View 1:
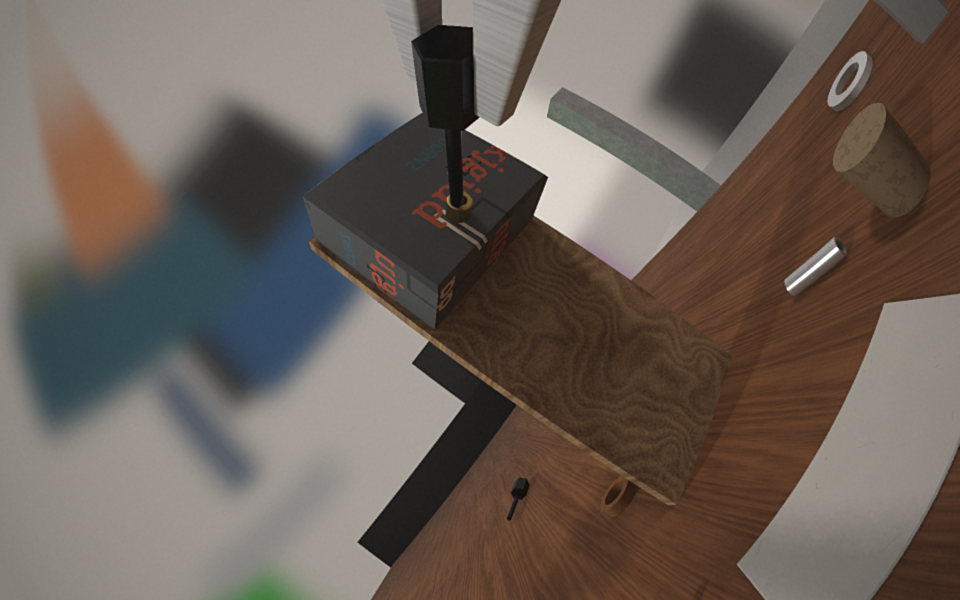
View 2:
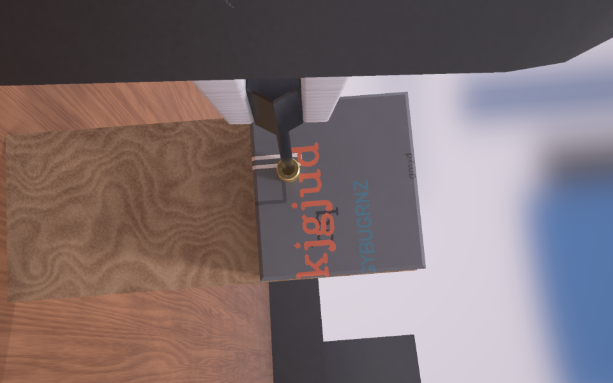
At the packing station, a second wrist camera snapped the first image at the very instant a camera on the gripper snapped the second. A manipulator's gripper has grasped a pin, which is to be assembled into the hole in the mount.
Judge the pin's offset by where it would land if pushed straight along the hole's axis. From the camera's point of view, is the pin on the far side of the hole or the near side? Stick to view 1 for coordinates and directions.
The near side
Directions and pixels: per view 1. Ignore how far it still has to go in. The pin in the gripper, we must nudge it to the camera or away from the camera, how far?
Away from the camera, 1.7 mm.
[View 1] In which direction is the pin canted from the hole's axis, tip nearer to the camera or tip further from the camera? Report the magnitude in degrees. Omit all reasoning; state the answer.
Further, 10°
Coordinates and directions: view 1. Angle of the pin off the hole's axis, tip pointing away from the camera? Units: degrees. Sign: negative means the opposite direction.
10
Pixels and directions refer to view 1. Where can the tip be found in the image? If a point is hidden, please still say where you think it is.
[456, 201]
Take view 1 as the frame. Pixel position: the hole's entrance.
[460, 199]
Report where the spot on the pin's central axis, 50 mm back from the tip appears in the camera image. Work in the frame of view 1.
[450, 80]
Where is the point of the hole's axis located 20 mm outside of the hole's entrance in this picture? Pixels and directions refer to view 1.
[467, 153]
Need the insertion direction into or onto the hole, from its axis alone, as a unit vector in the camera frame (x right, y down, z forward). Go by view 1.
[-0.14, 0.47, 0.87]
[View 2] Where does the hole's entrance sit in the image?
[288, 168]
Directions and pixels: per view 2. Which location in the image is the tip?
[287, 163]
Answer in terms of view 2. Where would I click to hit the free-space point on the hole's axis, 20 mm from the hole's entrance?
[285, 159]
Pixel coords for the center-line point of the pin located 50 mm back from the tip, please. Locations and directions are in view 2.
[276, 95]
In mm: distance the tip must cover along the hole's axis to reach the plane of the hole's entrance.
0.6 mm
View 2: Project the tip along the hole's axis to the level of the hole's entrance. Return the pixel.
[287, 163]
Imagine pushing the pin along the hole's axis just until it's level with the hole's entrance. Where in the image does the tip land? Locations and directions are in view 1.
[456, 203]
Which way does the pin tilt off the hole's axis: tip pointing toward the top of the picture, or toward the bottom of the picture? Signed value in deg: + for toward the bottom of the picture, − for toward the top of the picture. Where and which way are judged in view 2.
12
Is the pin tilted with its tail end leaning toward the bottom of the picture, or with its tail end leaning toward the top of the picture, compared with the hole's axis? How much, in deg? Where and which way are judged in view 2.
Up, 12°
